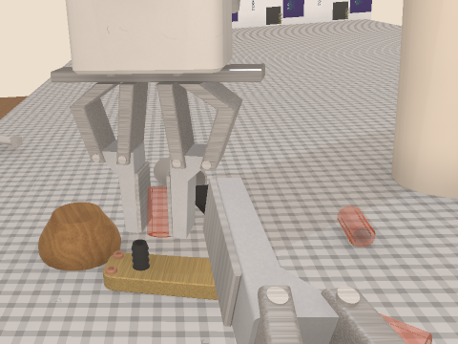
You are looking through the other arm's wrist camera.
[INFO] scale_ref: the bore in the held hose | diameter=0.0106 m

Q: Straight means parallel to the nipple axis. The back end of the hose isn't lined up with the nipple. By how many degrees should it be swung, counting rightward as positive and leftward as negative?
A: -4.0°
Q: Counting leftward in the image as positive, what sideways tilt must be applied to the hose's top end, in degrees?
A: 4.0°
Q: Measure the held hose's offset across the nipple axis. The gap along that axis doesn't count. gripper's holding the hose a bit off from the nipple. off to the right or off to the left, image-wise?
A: to the right
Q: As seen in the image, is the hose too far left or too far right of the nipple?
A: Too far right
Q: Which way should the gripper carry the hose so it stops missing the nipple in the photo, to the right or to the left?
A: It should carry it to the left.
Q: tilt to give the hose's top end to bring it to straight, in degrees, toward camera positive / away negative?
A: +16.6°
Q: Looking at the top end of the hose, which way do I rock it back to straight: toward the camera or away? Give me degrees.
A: Toward the camera, 16.6°
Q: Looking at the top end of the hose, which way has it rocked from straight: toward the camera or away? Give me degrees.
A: Away from the camera, 16.6°
